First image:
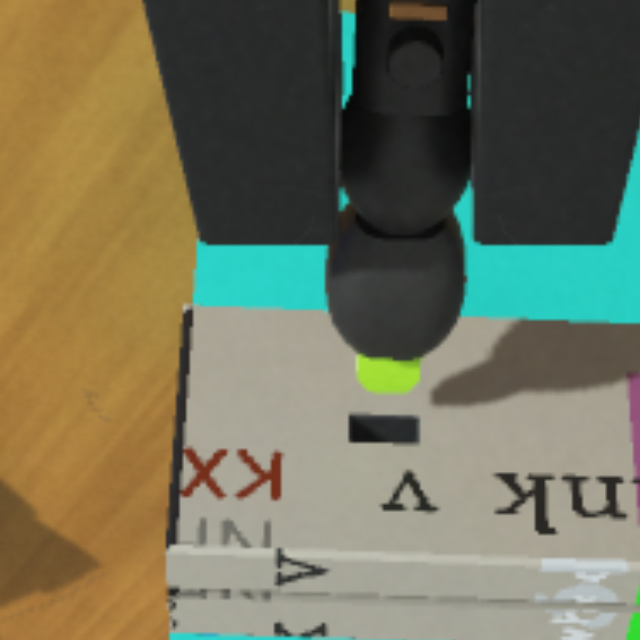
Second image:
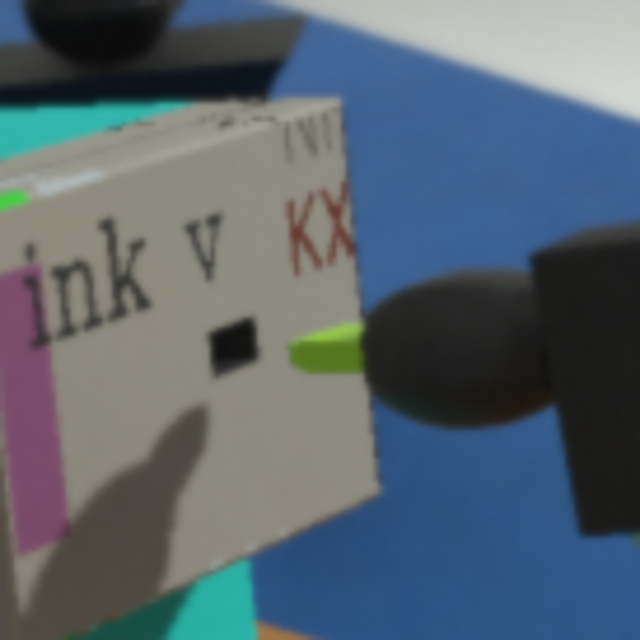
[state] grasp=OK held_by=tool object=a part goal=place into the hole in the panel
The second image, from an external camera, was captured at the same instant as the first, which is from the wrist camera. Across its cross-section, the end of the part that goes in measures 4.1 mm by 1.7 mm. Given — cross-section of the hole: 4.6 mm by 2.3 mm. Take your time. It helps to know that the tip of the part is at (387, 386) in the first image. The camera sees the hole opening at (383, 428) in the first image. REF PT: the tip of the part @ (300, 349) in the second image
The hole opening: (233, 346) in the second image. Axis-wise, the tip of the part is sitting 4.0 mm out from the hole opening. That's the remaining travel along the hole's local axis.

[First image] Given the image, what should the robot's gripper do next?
It's lined up and straight, so slide it straight in.
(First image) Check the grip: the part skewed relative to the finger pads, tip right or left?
Left
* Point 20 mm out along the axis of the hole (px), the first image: (400, 204)
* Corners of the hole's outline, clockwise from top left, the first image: (350, 414), (417, 417), (417, 443), (349, 440)
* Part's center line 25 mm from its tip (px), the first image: (410, 80)
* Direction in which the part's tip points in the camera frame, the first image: [-0.06, 0.53, 0.85]
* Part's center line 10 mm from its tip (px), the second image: (472, 348)
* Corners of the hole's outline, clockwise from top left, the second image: (209, 333), (253, 316), (258, 359), (213, 377)
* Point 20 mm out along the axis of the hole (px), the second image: (579, 344)
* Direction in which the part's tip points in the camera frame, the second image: [-0.86, 0.02, 0.52]
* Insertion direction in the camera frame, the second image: [-0.86, 0.02, 0.52]
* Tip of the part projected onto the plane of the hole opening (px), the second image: (234, 349)
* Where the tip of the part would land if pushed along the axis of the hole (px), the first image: (384, 427)
